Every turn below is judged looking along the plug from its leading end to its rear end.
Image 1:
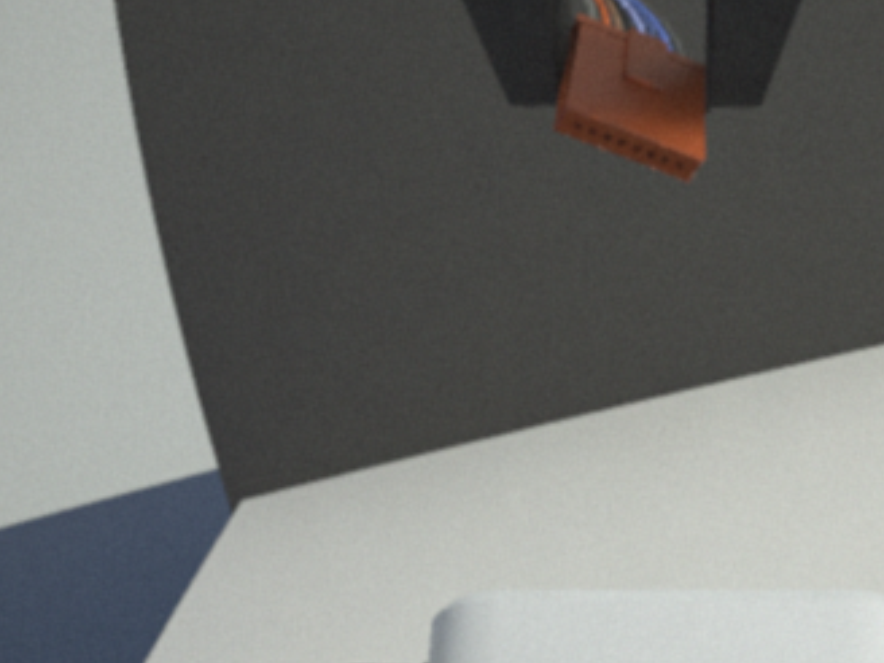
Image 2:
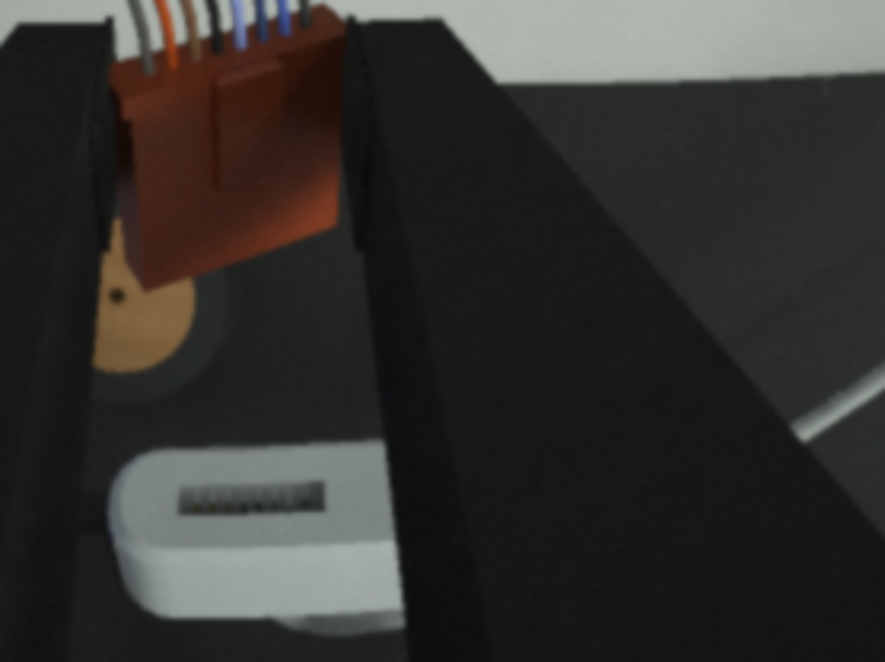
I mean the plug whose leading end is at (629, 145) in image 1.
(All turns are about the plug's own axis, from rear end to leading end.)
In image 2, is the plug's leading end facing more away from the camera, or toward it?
away
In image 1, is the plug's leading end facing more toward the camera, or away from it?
toward
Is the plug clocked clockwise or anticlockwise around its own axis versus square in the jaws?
clockwise
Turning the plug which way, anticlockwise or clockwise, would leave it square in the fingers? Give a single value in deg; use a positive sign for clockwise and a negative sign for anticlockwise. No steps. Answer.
-27
